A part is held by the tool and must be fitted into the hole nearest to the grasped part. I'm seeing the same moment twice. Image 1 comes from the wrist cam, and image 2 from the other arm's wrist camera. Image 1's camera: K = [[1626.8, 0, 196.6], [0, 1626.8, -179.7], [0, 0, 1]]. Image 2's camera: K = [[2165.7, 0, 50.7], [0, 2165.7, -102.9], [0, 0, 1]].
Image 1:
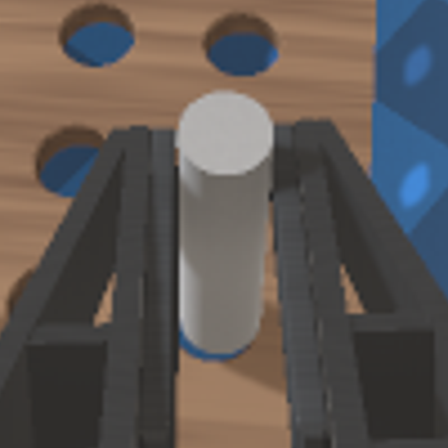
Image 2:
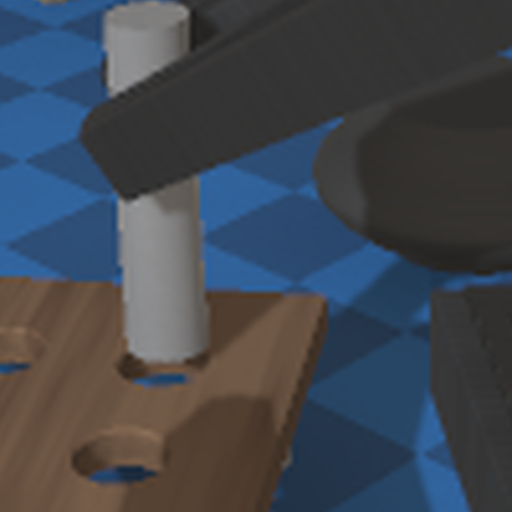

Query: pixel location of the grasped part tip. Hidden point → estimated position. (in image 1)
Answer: (220, 315)
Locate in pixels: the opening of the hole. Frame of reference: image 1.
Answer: (214, 318)
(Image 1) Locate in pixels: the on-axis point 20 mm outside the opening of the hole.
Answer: (207, 210)
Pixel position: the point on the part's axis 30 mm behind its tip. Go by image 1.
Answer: (225, 142)
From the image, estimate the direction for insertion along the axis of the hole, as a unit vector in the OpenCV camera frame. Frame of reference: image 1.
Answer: [0.03, 0.68, 0.74]
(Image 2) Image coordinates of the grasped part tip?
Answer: (167, 342)
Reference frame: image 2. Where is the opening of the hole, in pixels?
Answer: (162, 361)
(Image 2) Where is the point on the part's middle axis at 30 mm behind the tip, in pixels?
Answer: (147, 31)
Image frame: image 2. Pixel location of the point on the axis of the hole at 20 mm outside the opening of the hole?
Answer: (146, 161)
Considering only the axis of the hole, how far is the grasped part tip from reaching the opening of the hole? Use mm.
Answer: 1.6 mm
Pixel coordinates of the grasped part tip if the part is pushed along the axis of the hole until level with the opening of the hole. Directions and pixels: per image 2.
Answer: (169, 358)
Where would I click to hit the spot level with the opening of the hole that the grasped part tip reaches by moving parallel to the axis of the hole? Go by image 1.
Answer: (220, 323)
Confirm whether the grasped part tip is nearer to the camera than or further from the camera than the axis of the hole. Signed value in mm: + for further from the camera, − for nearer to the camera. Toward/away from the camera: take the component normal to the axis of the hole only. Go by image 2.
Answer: 0.5
